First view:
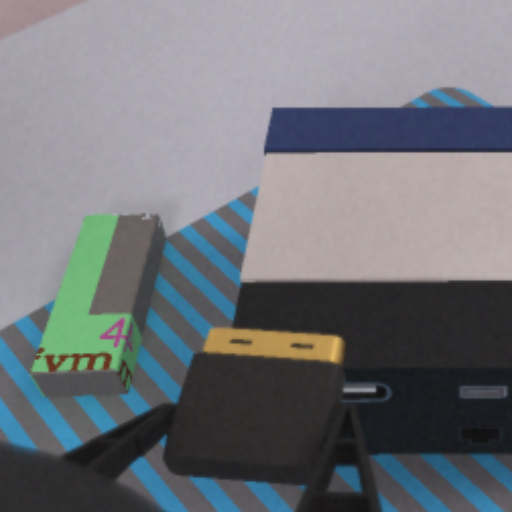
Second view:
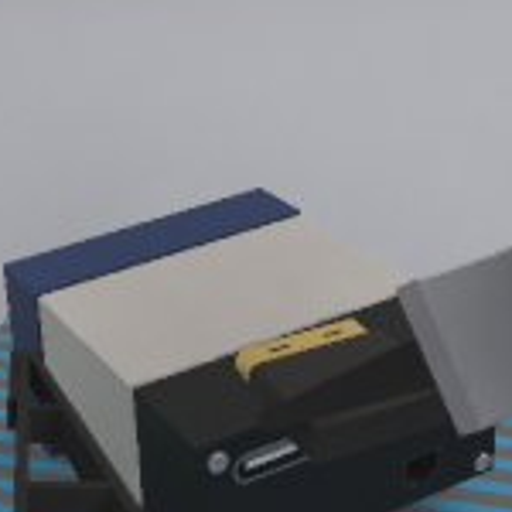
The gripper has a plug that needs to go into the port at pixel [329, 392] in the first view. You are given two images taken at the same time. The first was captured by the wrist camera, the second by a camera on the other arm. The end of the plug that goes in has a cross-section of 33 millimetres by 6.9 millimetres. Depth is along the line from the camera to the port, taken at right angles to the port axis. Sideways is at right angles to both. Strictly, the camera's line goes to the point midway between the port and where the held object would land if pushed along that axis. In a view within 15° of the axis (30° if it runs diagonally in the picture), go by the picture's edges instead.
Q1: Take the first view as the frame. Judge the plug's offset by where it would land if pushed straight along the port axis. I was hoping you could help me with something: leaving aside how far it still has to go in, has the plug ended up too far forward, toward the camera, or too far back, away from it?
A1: forward

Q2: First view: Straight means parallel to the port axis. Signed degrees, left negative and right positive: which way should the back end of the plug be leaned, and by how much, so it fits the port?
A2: +5°

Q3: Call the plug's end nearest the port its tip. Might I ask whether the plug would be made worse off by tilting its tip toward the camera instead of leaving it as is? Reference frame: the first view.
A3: Yes

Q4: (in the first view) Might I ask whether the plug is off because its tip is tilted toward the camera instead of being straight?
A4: Yes

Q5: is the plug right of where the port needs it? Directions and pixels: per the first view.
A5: no
